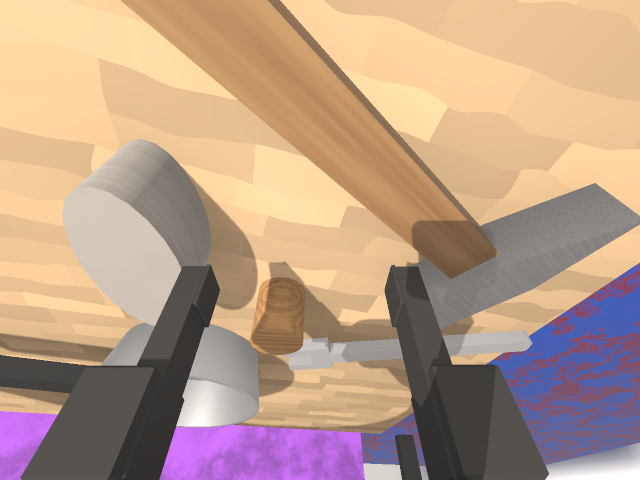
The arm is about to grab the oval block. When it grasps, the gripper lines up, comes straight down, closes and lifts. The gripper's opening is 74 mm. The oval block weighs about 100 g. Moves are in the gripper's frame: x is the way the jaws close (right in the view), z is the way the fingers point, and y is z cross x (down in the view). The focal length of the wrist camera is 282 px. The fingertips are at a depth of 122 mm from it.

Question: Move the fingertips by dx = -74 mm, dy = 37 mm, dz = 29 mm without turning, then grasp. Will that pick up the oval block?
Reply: Yes.
